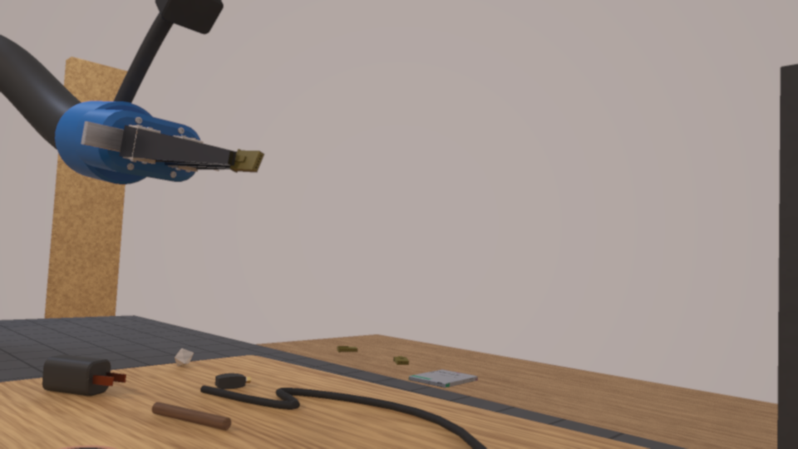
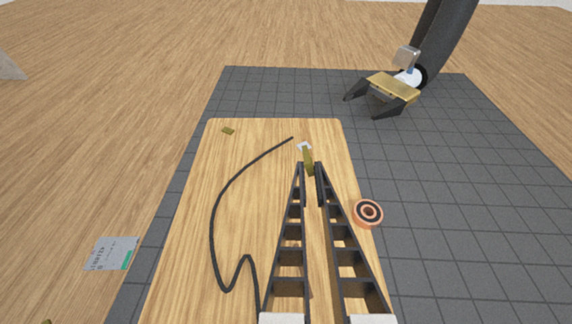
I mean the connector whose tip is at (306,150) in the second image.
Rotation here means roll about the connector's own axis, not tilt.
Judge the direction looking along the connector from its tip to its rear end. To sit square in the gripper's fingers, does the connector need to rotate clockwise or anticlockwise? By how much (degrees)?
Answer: 17 degrees anticlockwise
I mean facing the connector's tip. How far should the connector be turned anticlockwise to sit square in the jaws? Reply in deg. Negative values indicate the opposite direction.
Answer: 17
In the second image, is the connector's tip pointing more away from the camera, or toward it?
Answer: away
